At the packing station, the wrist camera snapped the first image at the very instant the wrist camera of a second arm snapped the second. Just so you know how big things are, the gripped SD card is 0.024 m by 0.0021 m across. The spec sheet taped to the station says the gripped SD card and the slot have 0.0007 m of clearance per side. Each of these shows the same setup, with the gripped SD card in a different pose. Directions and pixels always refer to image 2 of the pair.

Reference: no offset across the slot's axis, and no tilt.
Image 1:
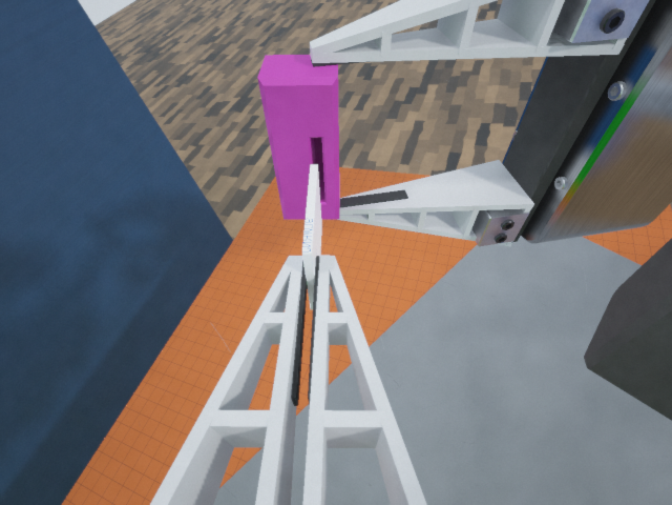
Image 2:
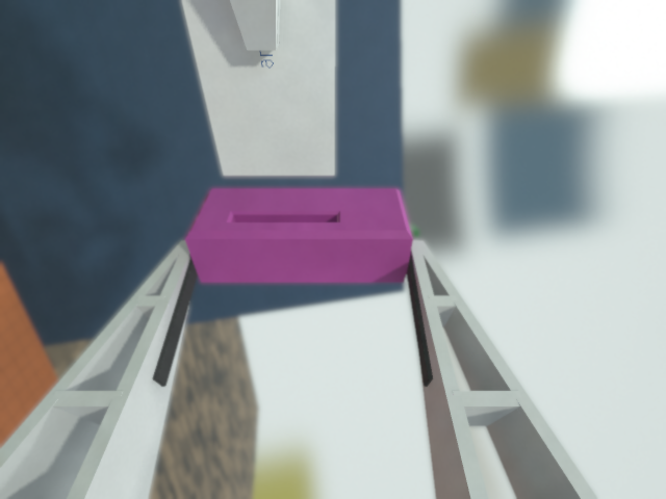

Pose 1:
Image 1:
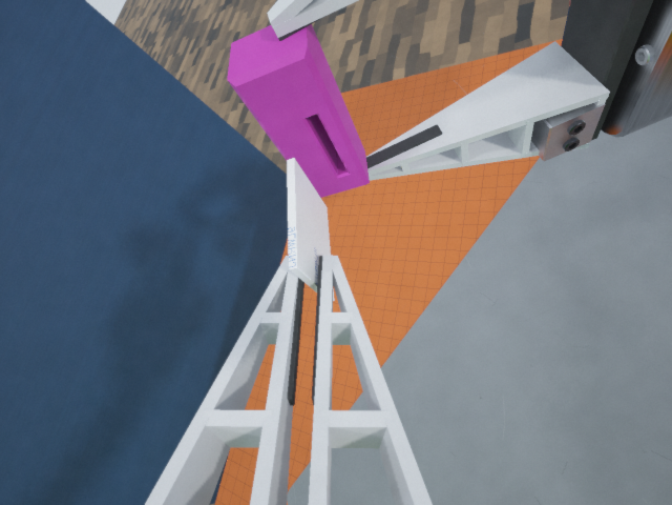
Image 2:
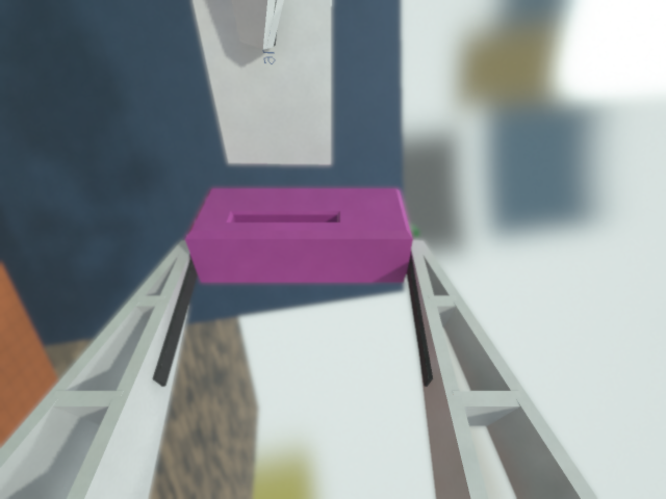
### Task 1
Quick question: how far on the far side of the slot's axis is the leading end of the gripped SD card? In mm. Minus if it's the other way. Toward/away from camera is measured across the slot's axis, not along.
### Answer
7
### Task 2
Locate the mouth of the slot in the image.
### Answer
(284, 216)
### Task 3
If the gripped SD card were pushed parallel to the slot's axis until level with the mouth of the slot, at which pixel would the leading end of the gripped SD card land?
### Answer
(284, 199)
